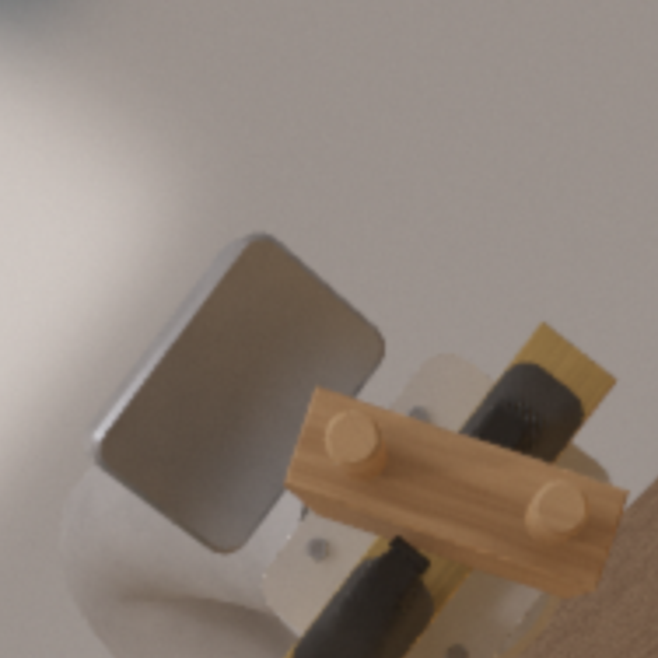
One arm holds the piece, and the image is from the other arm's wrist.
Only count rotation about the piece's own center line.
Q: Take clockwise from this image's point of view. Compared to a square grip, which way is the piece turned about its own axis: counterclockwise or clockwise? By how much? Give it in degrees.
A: counterclockwise, 19°
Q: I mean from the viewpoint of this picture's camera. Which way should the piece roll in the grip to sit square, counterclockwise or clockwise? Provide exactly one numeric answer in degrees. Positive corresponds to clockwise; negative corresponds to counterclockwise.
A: 19
